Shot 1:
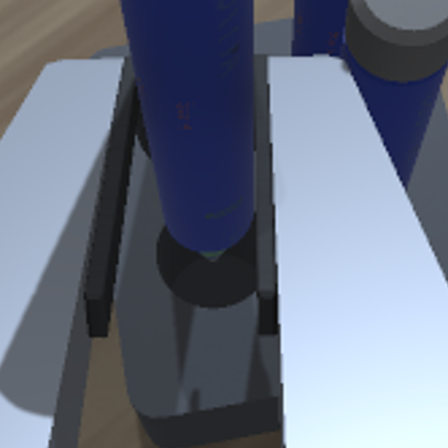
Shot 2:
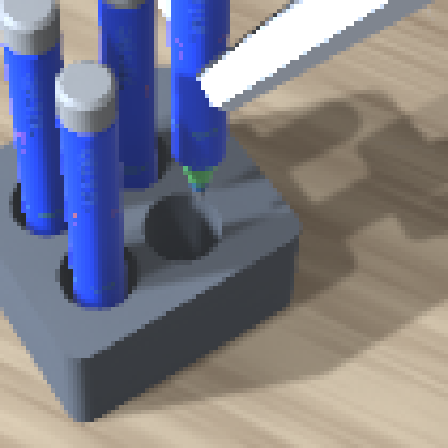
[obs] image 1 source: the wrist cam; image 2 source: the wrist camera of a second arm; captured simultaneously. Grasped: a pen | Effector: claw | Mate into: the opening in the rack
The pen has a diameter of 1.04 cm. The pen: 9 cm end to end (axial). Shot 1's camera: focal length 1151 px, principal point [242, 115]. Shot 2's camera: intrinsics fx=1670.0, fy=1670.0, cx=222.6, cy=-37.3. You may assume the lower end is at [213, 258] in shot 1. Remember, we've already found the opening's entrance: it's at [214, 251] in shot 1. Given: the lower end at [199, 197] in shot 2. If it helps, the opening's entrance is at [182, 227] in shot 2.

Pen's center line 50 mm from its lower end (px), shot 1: [195, 82]
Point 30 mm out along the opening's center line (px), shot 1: [205, 170]
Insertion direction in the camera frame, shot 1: [0.01, 0.41, 0.91]
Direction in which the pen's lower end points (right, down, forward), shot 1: [0.01, 0.43, 0.90]
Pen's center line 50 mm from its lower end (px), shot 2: [199, 44]
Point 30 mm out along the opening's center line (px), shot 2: [183, 143]
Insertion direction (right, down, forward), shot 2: [-0.02, 0.64, 0.76]
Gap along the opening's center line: 8.6 mm
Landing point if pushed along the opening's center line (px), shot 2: [199, 220]
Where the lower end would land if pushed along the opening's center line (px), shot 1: [215, 277]
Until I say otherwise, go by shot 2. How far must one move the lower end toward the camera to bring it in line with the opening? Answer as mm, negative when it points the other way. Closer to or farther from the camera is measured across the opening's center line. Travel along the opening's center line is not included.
+1.6
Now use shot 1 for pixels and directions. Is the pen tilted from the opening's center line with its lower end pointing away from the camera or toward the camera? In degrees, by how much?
Toward, 0.8 deg
